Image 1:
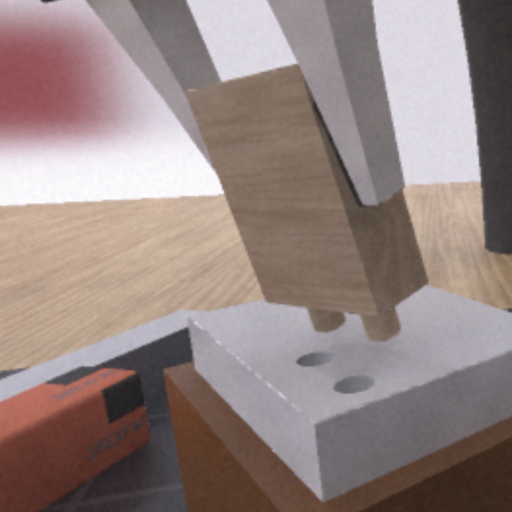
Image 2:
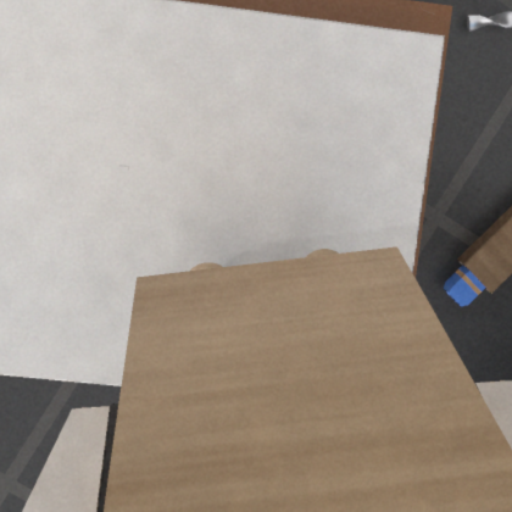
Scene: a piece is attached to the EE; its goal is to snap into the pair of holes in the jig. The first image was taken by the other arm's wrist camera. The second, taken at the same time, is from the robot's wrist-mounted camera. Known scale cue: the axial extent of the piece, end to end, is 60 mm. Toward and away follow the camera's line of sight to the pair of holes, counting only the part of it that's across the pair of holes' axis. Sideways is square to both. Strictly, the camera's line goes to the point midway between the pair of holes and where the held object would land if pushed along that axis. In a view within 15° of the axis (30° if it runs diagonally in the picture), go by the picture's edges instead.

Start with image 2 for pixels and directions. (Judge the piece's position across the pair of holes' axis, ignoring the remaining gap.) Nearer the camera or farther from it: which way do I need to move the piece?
Farther from it.
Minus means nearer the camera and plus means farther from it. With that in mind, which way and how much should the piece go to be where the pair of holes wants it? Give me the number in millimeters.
+12.3 mm
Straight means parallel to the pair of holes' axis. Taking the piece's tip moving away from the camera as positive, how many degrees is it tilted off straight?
-10.1°
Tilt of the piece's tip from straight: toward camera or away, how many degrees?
Toward, 10.1°
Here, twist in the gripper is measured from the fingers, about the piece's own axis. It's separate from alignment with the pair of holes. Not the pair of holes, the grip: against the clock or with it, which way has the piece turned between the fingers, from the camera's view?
against
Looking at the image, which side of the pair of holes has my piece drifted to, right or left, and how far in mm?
Left, 0.8 mm
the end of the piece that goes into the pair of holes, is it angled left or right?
right
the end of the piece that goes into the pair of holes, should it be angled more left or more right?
left
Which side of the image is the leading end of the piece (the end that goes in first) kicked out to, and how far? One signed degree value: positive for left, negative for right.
-7.8°
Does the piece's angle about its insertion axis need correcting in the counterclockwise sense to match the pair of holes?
No.
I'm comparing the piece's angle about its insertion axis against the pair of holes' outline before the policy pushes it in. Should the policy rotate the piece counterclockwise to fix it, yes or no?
No.
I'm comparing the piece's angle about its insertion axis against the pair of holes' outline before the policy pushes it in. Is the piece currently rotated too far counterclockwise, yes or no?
Yes.
